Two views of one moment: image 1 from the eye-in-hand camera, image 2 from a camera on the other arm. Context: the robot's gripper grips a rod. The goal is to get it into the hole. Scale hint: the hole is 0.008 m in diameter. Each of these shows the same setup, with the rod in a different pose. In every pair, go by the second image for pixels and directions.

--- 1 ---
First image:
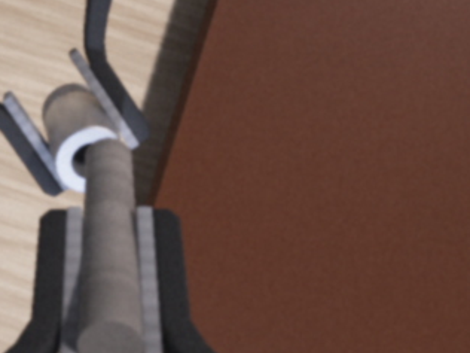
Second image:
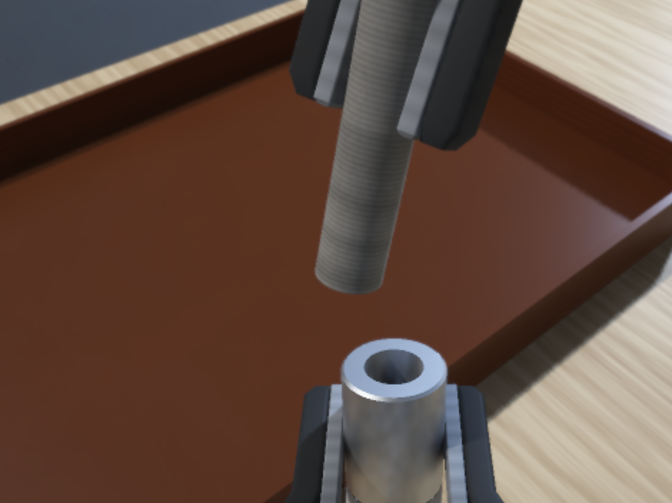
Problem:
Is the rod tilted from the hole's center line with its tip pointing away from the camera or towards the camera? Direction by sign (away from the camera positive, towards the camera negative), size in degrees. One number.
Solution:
2
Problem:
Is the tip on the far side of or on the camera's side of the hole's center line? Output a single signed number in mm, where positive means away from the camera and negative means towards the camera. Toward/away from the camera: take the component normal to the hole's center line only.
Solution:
-8.2
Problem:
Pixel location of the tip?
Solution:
x=348, y=275
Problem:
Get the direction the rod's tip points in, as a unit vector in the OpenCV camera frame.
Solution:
[-0.20, 0.87, 0.46]

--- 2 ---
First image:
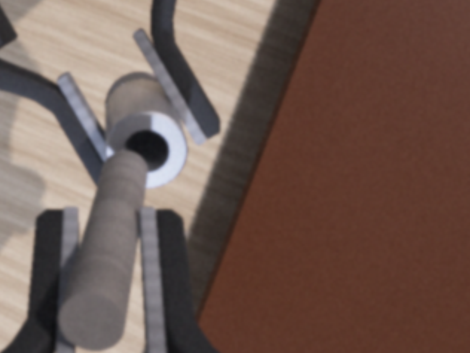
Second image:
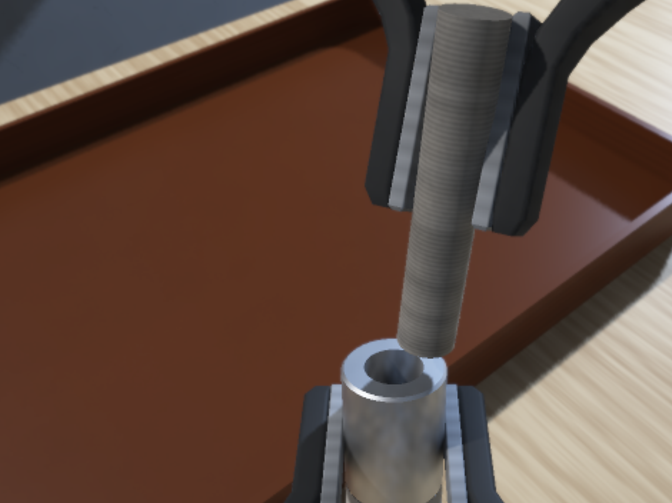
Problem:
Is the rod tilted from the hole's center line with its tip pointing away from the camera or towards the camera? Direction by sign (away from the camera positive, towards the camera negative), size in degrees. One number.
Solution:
3
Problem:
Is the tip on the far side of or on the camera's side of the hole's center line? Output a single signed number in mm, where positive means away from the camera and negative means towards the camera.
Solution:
-0.2
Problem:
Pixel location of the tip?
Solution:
x=425, y=340
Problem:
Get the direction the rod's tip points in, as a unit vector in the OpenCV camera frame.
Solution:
[-0.10, 0.86, 0.49]
